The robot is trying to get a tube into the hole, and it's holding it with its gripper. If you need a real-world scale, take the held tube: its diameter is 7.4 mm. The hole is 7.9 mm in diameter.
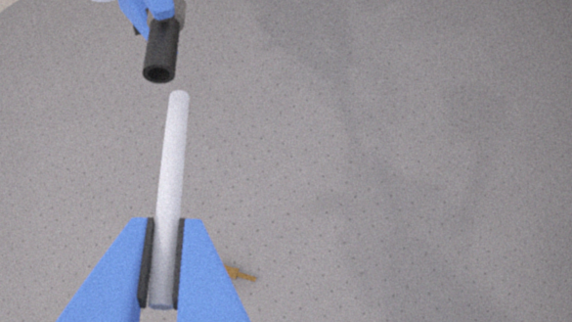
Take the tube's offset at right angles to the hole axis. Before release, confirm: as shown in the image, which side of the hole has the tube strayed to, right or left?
Right

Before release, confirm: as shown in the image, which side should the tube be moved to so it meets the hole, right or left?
Left

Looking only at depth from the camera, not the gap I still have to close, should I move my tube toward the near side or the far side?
Toward the near side.

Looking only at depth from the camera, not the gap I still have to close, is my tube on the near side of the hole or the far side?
It's on the far side.

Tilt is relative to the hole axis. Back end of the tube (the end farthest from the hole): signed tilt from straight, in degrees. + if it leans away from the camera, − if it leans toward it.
-11°

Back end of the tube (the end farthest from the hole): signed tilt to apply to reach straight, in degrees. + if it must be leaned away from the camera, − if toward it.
11°

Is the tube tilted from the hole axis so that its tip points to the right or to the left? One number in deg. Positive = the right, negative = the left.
1

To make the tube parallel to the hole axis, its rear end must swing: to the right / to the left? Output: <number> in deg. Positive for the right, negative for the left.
1

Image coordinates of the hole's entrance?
(158, 74)

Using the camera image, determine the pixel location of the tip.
(179, 97)

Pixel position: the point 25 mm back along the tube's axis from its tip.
(174, 149)

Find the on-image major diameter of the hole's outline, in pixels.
23

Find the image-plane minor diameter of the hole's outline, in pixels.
13

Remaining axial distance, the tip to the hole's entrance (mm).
2 mm

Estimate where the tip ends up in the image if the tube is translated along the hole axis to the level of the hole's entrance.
(179, 93)

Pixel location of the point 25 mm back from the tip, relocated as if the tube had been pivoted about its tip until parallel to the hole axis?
(174, 156)

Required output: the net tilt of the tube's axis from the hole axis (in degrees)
11
